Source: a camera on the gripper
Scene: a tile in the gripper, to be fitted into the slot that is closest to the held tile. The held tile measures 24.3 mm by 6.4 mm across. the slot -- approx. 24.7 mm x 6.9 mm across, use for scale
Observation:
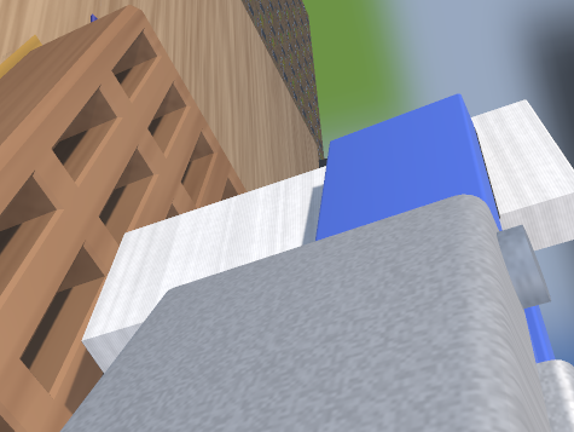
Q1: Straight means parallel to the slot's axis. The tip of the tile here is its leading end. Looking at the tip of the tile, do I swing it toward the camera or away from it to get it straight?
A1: Away
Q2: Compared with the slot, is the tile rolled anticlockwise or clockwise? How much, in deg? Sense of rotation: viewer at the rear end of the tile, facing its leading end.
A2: 0°
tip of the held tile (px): x=114, y=297
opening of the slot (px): x=71, y=311
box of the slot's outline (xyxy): [24, 244, 108, 392]
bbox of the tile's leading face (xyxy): [80, 233, 141, 374]
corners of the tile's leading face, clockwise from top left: x=123, y=233, x=141, y=263, x=103, y=374, x=80, y=341
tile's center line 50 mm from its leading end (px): x=438, y=196
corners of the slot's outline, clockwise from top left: x=86, y=244, x=108, y=275, x=53, y=392, x=24, y=358
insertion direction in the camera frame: [-0.90, 0.34, 0.28]
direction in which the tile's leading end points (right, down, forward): [-0.92, 0.32, 0.20]
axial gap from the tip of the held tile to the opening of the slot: 8 mm
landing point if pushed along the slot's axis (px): x=71, y=311
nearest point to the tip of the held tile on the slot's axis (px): x=114, y=297
